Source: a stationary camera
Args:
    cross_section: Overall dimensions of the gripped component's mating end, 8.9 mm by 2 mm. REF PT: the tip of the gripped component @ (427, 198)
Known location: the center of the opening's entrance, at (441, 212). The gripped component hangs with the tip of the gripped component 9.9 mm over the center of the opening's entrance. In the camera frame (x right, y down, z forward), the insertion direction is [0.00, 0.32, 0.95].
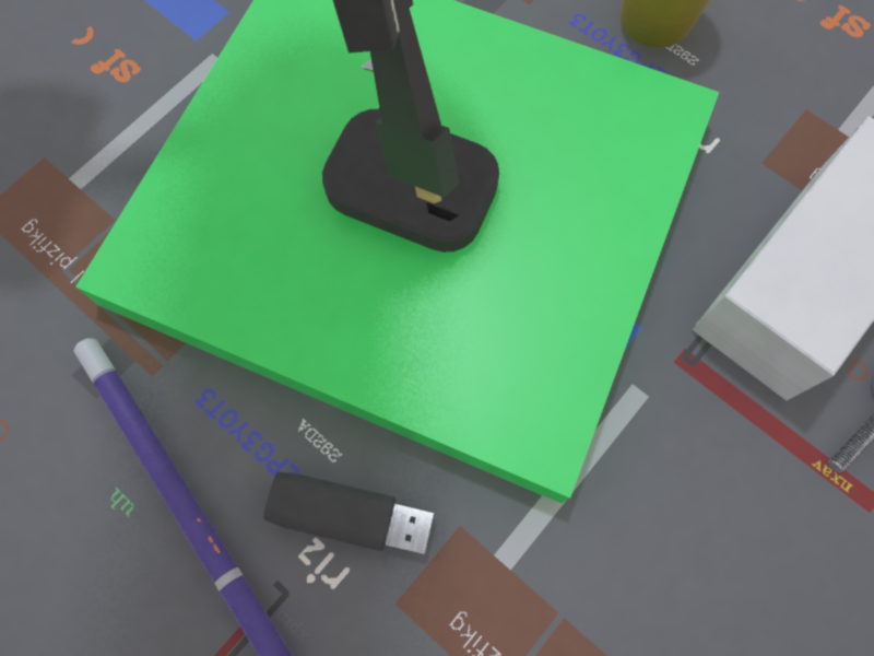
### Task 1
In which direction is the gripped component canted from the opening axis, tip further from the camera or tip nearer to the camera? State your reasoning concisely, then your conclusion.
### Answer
Tip at (427, 198)
30 mm back along its center line: (408, 109)
If it were straight, that would be at (426, 142)
The difference has a component of 38.7 px further from the camera
At about 3.3 px/mm, that's 38.7 / 3.3 = 11.7 mm
Its top leans asin(11.7 / 30) = 23° that way, so its tip points nearer to the camera
Answer: nearer
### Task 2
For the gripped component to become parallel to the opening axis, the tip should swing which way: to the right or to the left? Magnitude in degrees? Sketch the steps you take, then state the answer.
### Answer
Tip at (427, 198)
30 mm back along its center line: (408, 109)
If it were straight, that would be at (426, 142)
The difference has a component of 18.5 px to the left
At about 3.82 px/mm, that's 18.5 / 3.82 = 4.8 mm
Its top leans asin(4.8 / 30) = 9° that way, so its tip points to the right
Answer: left, 9 degrees
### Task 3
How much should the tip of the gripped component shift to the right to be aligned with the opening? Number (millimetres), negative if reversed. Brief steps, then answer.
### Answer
Tip at (427, 198), opening at (441, 212)
Gap along the axis ≈ 9.9 mm
Pushed straight in, it lands at (428, 213)
Its miss has a component of 12.8 px to the left
Scale that way ≈ 3.25 px/mm
Offset = 12.8 / 3.25 = 3.9 mm
Answer: 3.9
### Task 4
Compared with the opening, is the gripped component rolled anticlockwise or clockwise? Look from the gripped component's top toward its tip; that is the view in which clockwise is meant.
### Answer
clockwise
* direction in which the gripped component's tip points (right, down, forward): [0.17, 0.66, 0.74]
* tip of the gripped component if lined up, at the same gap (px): (441, 197)
